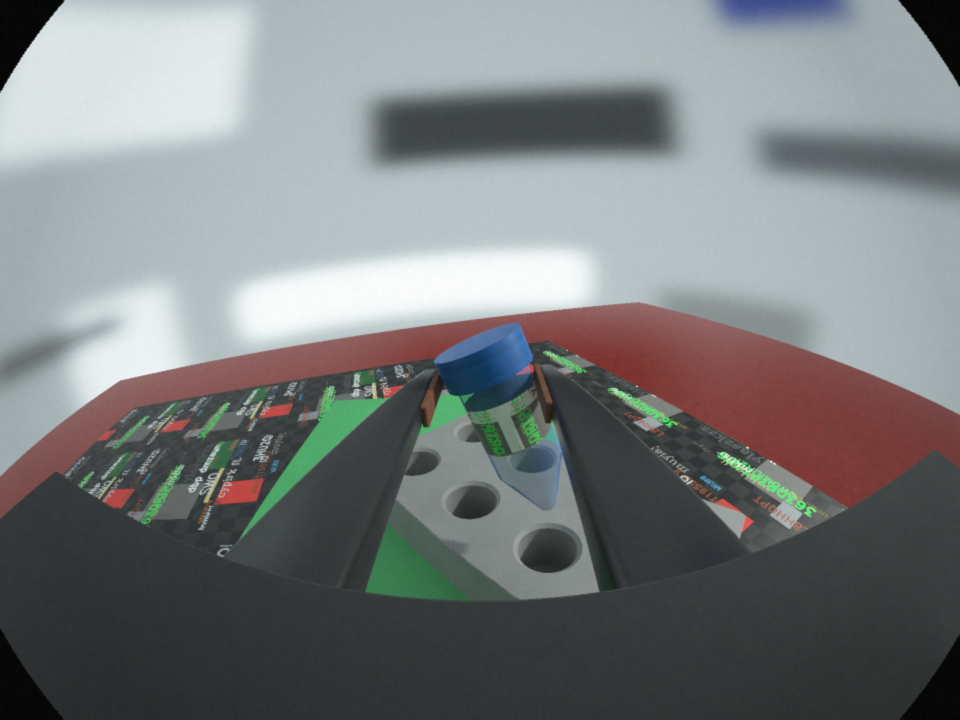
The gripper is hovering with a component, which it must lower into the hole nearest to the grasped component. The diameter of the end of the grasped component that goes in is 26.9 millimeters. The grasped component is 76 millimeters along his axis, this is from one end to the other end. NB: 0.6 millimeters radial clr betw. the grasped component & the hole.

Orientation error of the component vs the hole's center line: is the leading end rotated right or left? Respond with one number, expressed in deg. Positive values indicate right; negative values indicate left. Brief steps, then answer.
Leading end at (548, 505)
50 mm back along its center line: (504, 406)
If it were straight, that would be at (554, 400)
The difference has a component of 49.4 px left
At about 2.78 px/mm, that's 49.4 / 2.78 = 17.8 mm
Its rear end leans asin(17.8 / 50) = 21° that way, so its leading end points right
Final answer: +21
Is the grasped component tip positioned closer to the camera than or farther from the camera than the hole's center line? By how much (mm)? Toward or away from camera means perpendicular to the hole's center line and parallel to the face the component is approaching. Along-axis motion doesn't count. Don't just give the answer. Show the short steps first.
Leading end at (548, 505), hole at (547, 546)
Gap along the axis ≈ 23.6 mm
Pushed straight in, it lands at (545, 540)
Its miss has a component of 5.9 px farther from the camera
Scale that way ≈ 1.58 px/mm
Offset = 5.9 / 1.58 = 3.7 mm
Final answer: Farther, 3.7 mm
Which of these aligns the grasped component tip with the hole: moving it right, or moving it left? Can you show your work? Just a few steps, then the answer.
Leading end at (548, 505), hole at (547, 546)
Gap along the axis ≈ 23.6 mm
Pushed straight in, it lands at (545, 540)
Its miss has a component of 3.1 px left
Scale that way ≈ 2.15 px/mm
Offset = 3.1 / 2.15 = 1.4 mm
Final answer: Right
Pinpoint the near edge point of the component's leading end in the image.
(547, 510)
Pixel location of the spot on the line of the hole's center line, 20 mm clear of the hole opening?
(550, 517)
